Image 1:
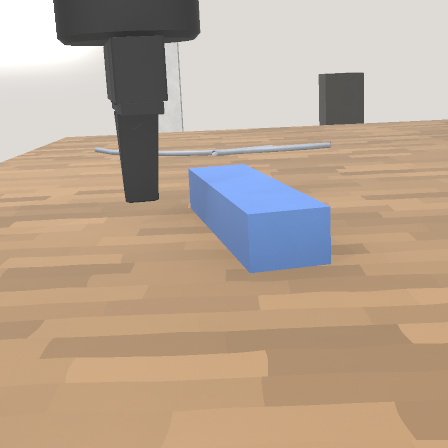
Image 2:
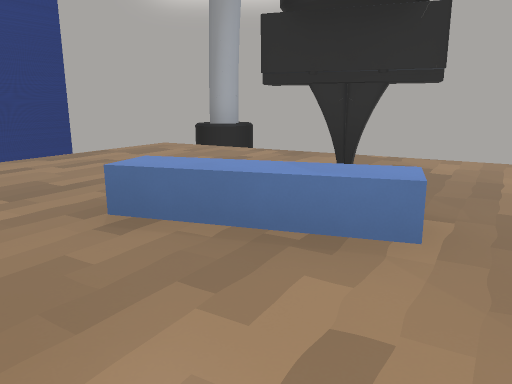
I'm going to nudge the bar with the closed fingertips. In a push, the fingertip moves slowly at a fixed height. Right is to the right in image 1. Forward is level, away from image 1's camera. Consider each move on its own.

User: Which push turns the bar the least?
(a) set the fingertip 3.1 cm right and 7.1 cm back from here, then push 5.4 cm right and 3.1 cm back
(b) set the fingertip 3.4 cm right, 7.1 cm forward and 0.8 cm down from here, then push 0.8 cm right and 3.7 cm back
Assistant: (b)

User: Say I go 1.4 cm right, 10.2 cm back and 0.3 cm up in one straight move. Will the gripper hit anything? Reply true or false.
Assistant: false

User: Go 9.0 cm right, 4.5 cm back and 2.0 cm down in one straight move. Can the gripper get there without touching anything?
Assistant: No

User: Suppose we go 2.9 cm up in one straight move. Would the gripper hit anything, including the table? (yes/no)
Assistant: no

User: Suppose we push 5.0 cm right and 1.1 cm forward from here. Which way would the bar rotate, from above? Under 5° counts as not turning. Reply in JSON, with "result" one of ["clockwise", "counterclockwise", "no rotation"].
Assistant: {"result": "clockwise"}

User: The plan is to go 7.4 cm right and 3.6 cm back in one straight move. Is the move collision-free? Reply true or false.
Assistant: false

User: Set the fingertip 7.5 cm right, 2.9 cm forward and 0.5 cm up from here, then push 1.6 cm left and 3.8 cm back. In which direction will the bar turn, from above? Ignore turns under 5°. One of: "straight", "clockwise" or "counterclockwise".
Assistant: counterclockwise

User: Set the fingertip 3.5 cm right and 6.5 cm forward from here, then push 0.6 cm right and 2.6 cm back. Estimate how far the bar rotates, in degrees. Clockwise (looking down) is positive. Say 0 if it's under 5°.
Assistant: 0

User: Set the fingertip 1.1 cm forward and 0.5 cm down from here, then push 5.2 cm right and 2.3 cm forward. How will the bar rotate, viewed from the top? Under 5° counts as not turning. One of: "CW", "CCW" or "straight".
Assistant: CW

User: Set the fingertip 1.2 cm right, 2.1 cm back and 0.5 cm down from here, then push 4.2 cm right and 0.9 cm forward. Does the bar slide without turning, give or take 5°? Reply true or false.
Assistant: false

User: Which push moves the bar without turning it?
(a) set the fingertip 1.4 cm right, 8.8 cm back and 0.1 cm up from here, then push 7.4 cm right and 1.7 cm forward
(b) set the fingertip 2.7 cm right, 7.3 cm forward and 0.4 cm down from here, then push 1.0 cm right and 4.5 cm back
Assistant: (b)

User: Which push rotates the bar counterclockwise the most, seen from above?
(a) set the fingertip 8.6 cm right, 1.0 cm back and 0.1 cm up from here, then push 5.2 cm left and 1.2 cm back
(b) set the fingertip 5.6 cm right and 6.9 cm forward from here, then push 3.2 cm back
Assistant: (a)

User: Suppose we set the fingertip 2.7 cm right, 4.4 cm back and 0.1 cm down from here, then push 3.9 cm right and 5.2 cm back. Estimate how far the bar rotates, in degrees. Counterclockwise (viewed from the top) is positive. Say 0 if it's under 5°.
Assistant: 11
